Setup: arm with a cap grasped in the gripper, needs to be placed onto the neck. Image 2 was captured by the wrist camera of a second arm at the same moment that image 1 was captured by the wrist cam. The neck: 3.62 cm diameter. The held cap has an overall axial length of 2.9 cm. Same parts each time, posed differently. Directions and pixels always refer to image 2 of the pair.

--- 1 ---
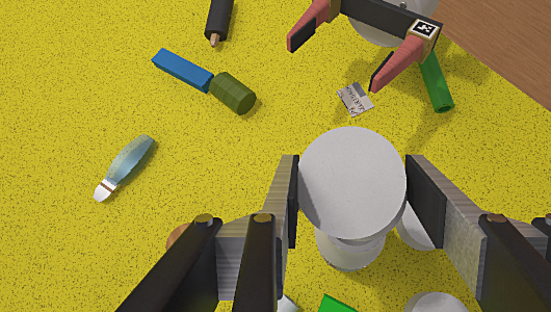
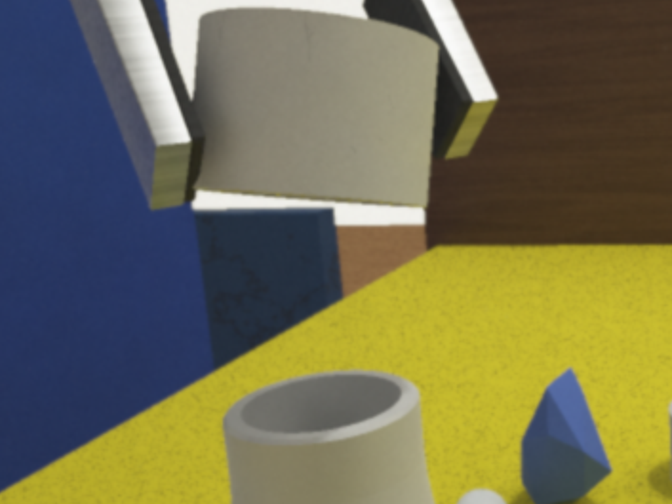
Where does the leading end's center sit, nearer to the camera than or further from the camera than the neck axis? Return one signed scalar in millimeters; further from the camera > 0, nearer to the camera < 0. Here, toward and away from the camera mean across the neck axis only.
-3.7
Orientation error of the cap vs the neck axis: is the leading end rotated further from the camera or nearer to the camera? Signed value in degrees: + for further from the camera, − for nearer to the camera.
-8.4
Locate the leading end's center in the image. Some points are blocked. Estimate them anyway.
x=309, y=199
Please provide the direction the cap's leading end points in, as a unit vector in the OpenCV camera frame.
[-0.07, 1.00, -0.01]

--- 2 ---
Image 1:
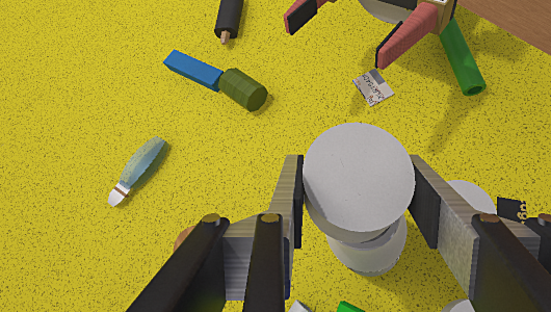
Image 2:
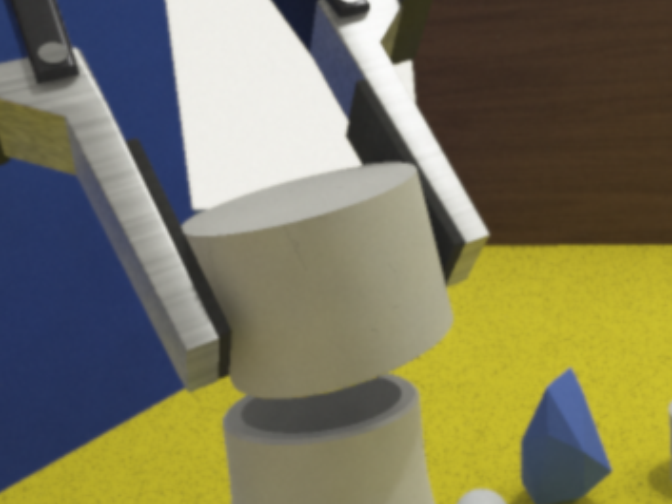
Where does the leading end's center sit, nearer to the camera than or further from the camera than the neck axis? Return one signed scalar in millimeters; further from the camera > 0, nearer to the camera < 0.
-2.8
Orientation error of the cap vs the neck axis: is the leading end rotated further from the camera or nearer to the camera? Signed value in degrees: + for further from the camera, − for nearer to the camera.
+3.1
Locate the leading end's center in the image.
x=344, y=344
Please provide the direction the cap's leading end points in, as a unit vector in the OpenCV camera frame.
[0.20, 0.94, 0.26]

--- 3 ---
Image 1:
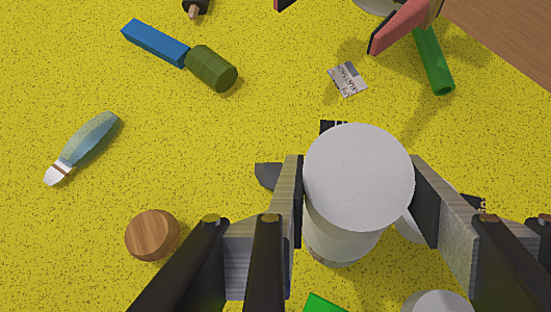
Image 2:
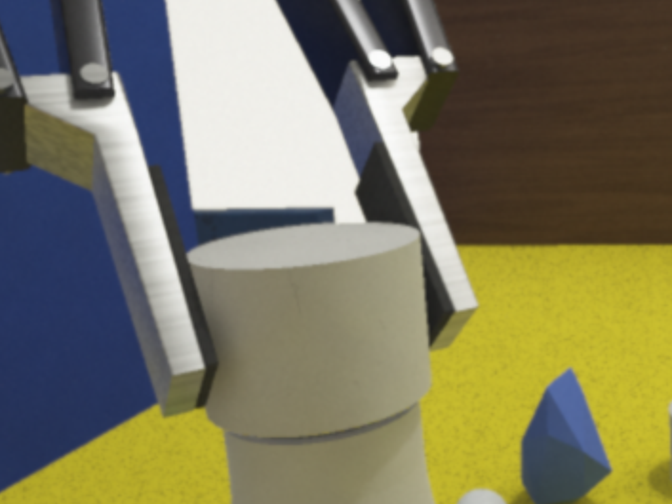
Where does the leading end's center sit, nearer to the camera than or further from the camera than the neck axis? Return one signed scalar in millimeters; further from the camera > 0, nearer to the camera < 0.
0.0
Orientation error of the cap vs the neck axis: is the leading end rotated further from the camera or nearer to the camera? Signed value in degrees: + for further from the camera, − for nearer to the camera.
0.0
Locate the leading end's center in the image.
x=321, y=393
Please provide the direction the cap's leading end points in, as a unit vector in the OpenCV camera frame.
[0.06, 0.98, 0.18]

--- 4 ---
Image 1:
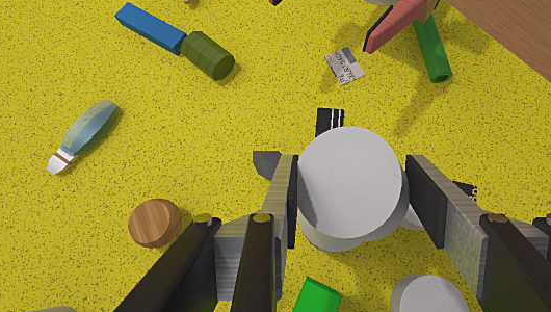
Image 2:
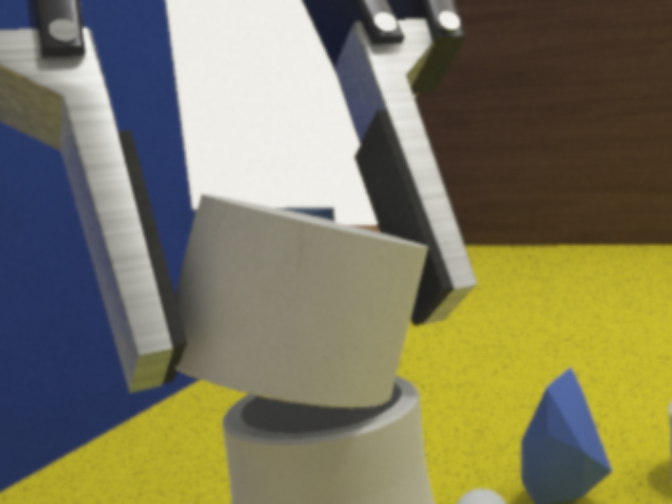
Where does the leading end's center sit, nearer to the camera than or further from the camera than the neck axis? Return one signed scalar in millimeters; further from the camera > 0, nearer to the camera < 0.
-2.5
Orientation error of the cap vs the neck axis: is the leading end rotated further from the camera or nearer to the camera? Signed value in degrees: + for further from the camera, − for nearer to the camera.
-6.3
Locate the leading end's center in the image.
x=279, y=374
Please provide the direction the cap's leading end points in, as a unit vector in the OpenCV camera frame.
[-0.24, 0.97, -0.02]

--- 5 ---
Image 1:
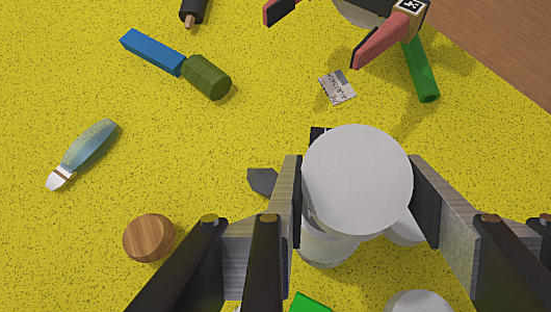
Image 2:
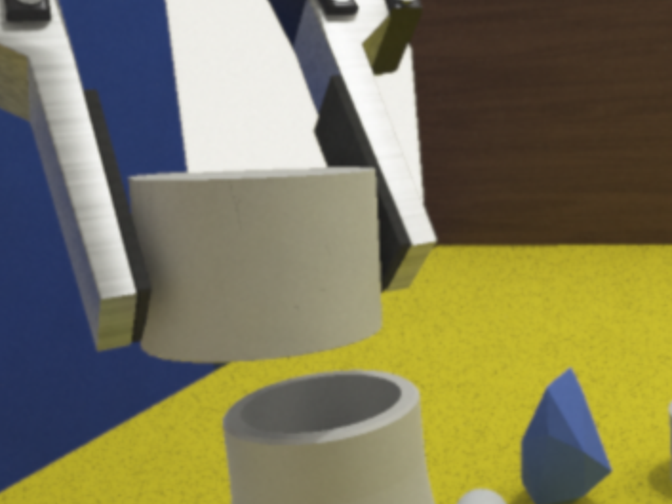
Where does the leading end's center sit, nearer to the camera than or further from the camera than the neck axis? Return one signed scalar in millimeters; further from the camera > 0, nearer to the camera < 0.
-2.8
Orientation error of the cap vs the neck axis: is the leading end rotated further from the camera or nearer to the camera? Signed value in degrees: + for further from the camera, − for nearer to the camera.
-3.5
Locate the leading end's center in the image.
x=266, y=333
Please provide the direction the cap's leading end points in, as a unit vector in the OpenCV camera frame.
[0.03, 0.99, 0.10]
